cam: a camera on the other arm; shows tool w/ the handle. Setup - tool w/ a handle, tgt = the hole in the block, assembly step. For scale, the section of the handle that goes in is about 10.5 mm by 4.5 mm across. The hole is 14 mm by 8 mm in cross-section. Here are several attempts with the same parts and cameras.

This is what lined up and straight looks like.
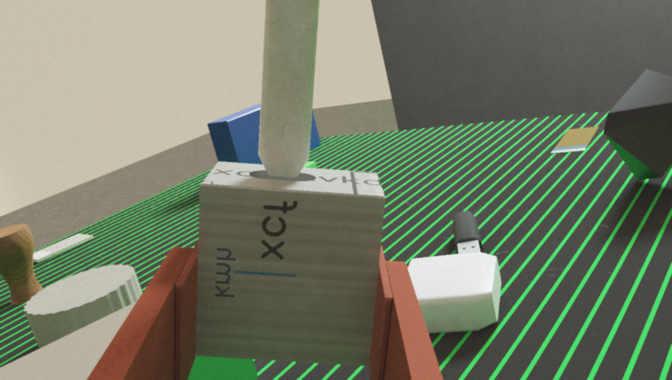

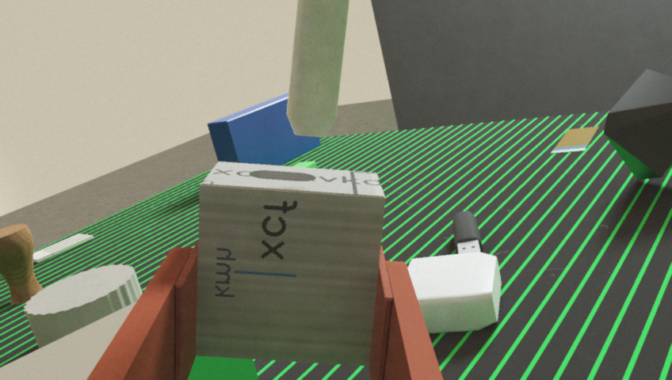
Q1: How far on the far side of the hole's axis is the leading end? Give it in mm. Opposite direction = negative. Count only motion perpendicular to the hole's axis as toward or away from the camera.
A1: -1.7
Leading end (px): (309,135)
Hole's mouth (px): (282,175)
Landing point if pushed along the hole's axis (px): (306,179)

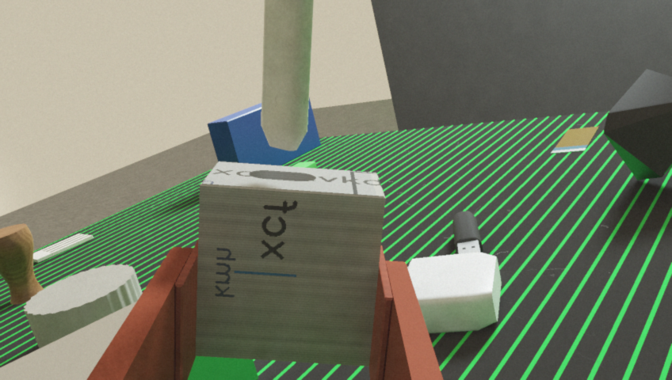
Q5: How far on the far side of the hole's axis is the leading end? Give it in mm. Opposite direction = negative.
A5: -2.9
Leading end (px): (283,147)
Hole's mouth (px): (282,175)
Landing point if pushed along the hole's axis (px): (281,178)

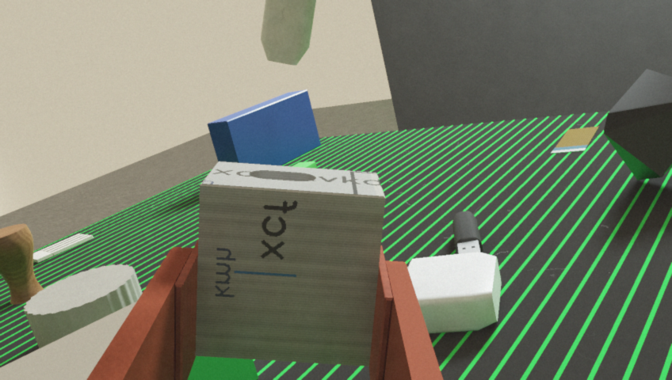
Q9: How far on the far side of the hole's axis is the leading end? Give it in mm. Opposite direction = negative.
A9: +4.9
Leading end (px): (281,62)
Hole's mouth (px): (282,175)
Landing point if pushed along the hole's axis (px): (276,170)

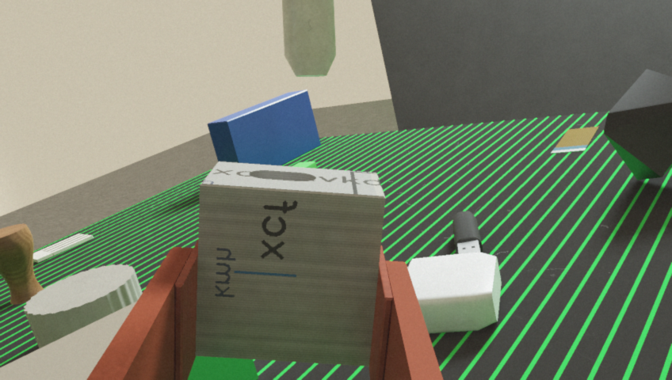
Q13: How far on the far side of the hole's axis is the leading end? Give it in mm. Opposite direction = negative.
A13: -0.7
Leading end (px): (311,75)
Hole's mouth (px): (282,175)
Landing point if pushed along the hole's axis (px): (304,177)
